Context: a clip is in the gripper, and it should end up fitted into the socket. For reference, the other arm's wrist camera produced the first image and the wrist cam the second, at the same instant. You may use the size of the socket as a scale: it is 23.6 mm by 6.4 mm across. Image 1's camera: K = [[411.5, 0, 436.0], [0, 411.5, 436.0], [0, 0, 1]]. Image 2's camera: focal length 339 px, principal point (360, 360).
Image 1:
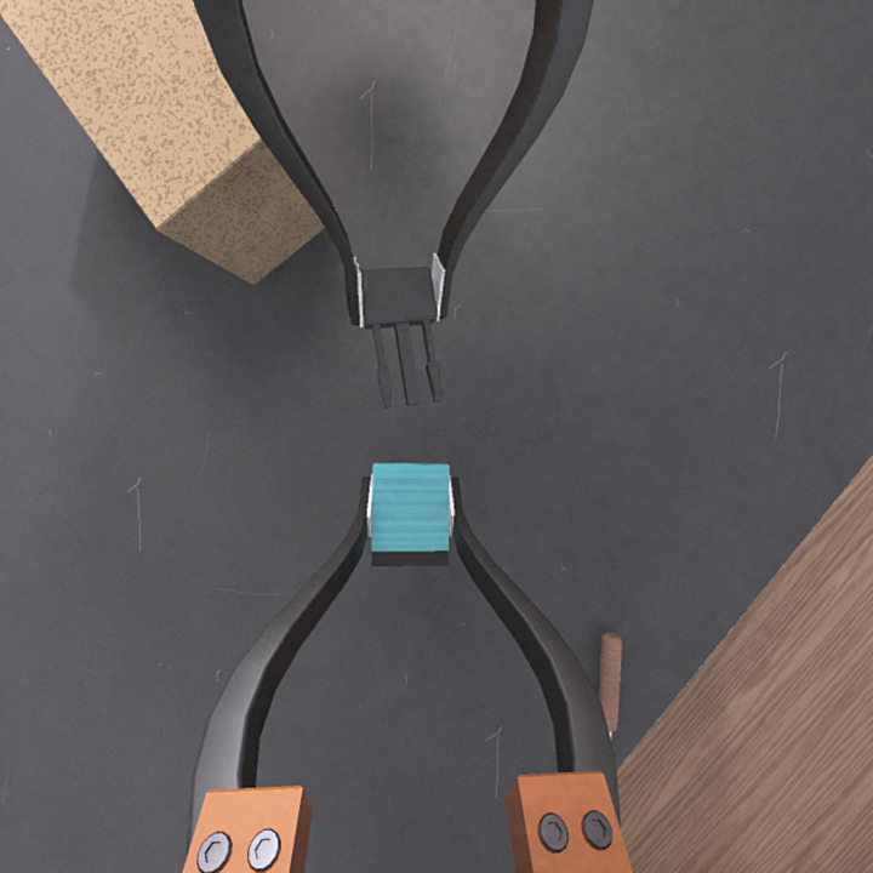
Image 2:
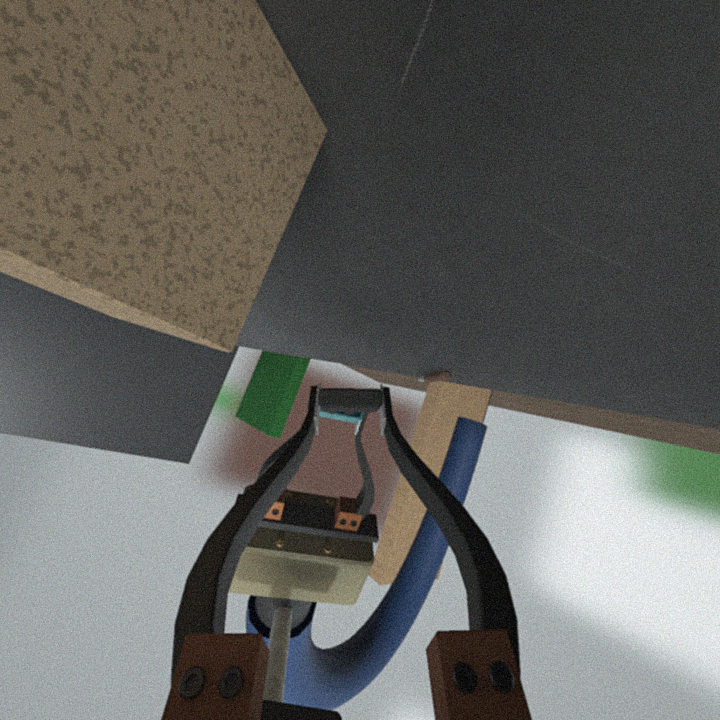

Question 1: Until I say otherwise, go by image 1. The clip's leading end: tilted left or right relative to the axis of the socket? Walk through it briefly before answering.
Leading end at (413, 404)
30 mm back along its center line: (400, 320)
If it were straight, that would be at (414, 320)
The difference has a component of 14.0 px left
At about 2.83 px/mm, that's 14.0 / 2.83 = 4.9 mm
Its rear end leans asin(4.9 / 30) = 9° that way, so its leading end points right
So: Right
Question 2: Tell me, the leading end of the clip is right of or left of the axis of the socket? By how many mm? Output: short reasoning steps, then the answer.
Leading end at (413, 404), socket at (411, 463)
Gap along the axis ≈ 20.9 mm
Pushed straight in, it lands at (412, 463)
Its miss has a component of 1.6 px right
Scale that way ≈ 2.84 px/mm
Offset = 1.6 / 2.84 = 0.6 mm
So: Right, 0.6 mm
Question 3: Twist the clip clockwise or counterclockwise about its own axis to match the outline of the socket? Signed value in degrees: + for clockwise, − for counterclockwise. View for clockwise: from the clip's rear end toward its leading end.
9
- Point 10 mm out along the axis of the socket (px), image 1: (411, 435)
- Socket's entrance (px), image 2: (342, 408)
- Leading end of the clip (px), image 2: (348, 410)
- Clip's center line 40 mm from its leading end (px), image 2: (350, 400)
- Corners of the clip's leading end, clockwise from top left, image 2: (330, 405), (367, 405), (367, 414), (330, 414)
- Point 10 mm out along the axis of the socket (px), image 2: (345, 407)
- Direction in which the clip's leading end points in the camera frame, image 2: [-0.04, 0.25, 0.97]
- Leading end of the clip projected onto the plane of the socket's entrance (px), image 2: (342, 413)
